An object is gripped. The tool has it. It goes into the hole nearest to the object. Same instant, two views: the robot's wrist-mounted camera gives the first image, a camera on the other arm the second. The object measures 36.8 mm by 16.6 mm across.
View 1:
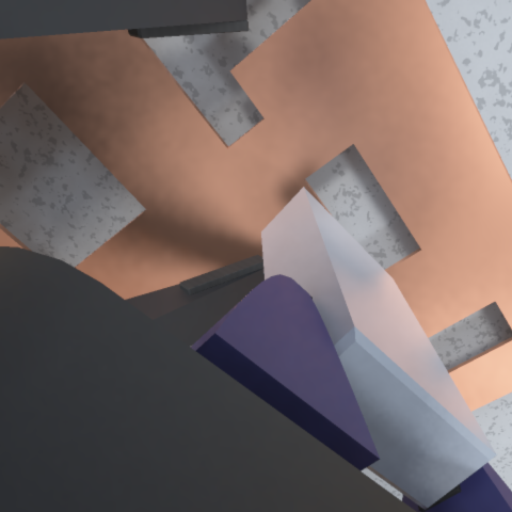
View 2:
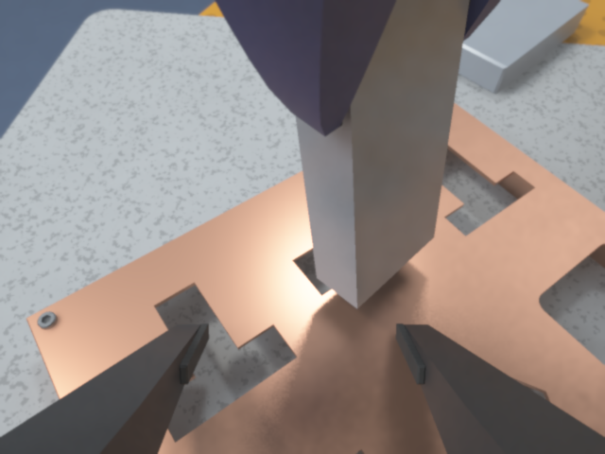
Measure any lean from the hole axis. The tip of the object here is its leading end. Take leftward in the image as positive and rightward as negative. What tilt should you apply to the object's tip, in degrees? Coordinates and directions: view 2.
8°
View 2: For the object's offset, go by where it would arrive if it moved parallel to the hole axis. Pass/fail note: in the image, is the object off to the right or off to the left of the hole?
Off to the right
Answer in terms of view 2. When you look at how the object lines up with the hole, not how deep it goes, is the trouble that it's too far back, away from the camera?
No
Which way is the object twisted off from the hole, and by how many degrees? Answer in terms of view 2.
Counterclockwise, 8°
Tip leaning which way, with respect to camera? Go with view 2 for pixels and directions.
Toward the camera.
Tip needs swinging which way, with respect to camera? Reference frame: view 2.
Away from the camera.
